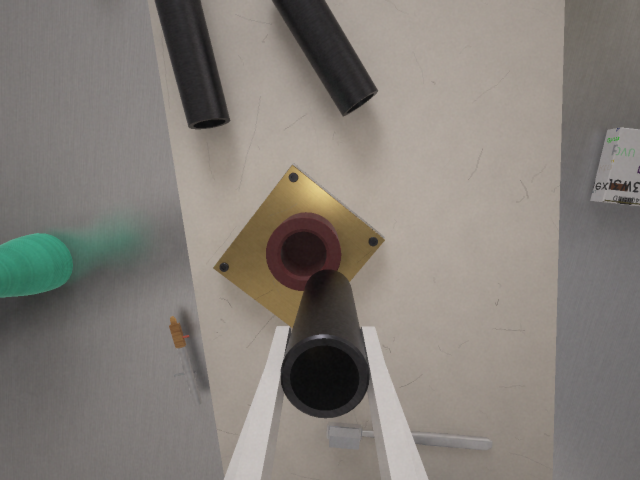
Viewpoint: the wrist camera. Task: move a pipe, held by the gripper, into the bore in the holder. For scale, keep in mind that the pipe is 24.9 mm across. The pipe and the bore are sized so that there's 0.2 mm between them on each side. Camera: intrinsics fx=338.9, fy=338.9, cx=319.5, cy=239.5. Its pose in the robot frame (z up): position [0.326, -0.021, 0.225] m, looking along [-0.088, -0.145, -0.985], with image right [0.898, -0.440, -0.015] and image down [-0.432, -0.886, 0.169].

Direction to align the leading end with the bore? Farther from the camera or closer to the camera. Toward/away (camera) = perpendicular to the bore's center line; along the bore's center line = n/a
closer

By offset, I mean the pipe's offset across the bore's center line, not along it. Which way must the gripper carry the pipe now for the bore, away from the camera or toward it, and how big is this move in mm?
Toward the camera, 16 mm.

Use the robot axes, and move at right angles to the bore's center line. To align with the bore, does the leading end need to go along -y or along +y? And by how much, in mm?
+y, 22 mm

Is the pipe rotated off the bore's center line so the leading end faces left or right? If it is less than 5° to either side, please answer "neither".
neither

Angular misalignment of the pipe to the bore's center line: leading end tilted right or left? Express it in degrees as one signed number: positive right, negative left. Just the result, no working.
+1.4

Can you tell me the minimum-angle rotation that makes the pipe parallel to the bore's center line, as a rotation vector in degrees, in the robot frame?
[3, 0, 0]

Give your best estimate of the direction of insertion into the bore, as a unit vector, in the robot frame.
[0.00, 0.00, -1.00]

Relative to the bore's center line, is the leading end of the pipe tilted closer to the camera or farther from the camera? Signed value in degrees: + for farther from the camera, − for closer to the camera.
+2.2

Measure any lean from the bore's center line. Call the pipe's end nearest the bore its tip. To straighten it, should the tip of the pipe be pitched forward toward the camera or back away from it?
The tip should be pitched forward toward the camera.
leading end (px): (328, 292)
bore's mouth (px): (303, 255)
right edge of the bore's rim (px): (326, 257)
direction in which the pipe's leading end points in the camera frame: [0.04, -0.13, 0.99]
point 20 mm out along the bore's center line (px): (300, 263)

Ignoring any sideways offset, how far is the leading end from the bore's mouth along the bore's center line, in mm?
Unclear from nearly end-on: probably 0 to 13 mm. A side view would help.
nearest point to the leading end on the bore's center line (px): (302, 259)
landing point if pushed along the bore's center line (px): (328, 286)
